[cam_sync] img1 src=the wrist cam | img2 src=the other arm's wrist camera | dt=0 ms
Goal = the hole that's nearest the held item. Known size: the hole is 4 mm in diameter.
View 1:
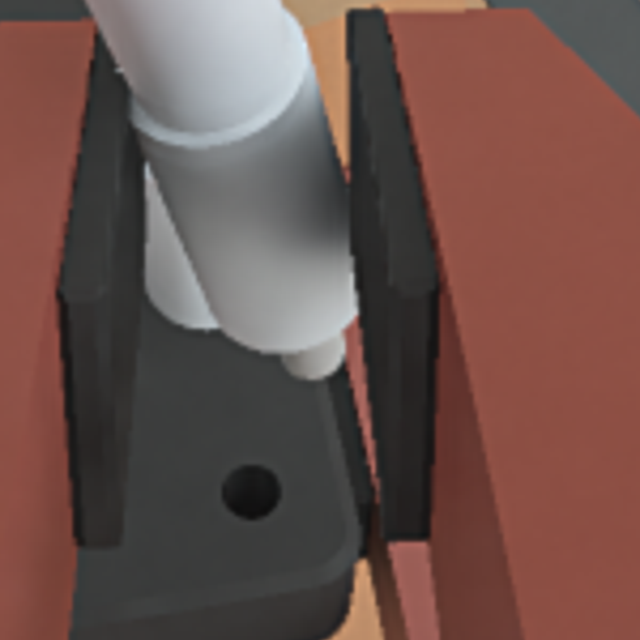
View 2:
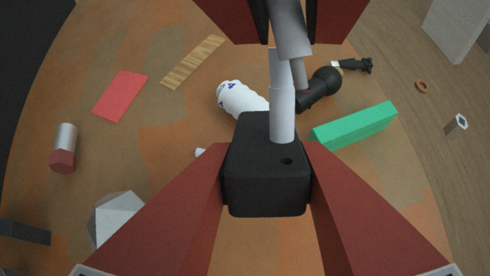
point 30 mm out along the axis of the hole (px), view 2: (287,58)

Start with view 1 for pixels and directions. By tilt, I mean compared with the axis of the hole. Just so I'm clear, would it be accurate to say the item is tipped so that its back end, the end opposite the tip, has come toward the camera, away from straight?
No

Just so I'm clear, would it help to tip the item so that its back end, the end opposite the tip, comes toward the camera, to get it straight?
Yes

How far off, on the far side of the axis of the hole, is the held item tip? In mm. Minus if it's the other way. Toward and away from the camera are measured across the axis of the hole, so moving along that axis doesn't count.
0.4

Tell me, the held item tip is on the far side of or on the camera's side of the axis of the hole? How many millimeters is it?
0.4 mm to the far side
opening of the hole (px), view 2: (286,161)
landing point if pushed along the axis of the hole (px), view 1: (307,487)
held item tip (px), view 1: (314,354)
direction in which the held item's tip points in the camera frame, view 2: [0.22, 0.94, 0.27]
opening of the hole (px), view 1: (251,491)
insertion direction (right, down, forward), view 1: [0.08, 0.57, 0.82]
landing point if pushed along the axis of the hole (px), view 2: (298,161)

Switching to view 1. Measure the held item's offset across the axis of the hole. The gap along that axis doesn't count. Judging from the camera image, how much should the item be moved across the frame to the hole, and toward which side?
3.7 mm toward the left

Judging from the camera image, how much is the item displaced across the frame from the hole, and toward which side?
3.7 mm toward the right
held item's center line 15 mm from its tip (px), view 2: (290,33)

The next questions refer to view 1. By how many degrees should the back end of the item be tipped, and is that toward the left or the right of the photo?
11.1°, toward the right.

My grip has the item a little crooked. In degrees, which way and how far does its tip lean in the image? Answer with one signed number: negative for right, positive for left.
-11.1°
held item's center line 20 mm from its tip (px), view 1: (244,157)
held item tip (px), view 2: (301,88)

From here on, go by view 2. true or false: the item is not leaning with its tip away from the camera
true

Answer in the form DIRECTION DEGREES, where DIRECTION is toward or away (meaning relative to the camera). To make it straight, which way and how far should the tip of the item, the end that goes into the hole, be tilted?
away 5.4
